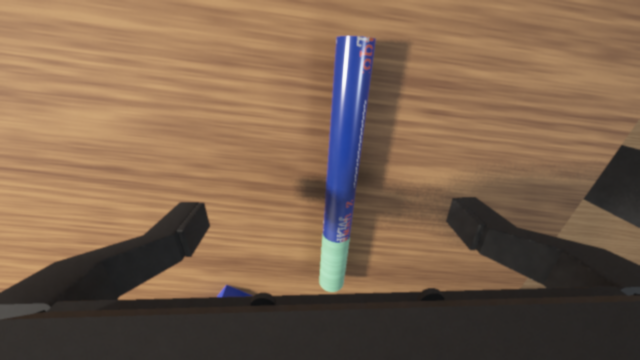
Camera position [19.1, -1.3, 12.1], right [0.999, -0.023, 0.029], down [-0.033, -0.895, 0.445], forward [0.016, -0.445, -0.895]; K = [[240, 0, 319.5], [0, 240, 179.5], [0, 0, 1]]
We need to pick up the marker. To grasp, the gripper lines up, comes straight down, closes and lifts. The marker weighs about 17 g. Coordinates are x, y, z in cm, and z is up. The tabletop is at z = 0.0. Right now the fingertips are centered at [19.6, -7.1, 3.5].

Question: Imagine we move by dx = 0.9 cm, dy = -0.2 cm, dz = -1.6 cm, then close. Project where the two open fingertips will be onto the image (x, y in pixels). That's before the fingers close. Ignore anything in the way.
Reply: [240, 199] and [449, 195]

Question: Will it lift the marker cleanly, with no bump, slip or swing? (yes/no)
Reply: no
